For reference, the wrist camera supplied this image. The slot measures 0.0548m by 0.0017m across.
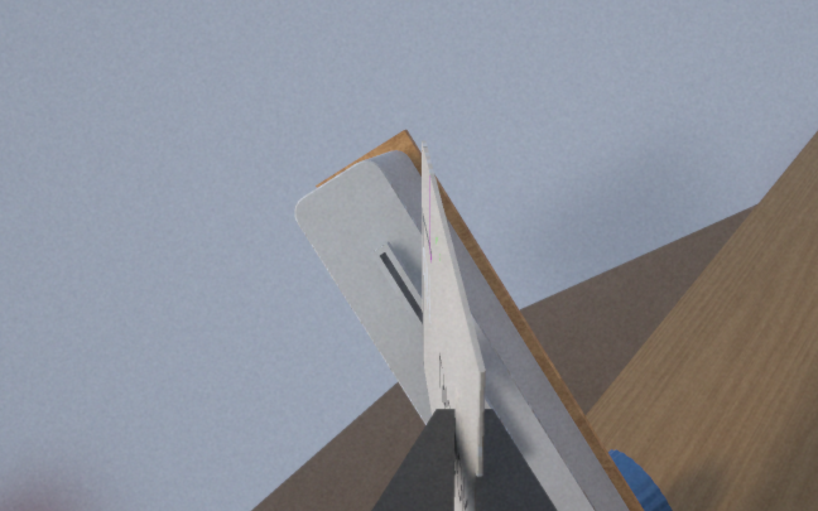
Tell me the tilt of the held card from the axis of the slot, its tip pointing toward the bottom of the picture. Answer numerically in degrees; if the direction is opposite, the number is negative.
-18

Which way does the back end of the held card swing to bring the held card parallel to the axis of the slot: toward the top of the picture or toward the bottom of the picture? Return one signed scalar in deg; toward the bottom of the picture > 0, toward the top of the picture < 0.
-18

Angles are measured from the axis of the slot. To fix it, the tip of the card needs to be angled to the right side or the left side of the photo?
It needs to be angled to the right side.

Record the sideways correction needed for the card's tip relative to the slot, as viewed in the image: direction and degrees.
Right, 11°

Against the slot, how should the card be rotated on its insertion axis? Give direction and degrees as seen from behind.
Anticlockwise 32°

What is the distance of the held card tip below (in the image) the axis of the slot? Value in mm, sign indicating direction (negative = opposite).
-24.8

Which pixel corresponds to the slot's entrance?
(444, 352)

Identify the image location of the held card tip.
(424, 255)

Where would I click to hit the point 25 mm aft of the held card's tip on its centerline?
(435, 313)

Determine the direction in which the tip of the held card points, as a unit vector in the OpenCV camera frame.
[-0.13, -0.43, 0.89]

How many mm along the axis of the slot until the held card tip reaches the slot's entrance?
11.2 mm

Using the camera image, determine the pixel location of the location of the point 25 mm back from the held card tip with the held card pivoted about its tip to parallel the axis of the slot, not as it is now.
(409, 274)

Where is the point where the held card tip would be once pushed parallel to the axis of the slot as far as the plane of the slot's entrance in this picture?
(429, 247)

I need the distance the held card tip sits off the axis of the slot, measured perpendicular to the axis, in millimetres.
25.0
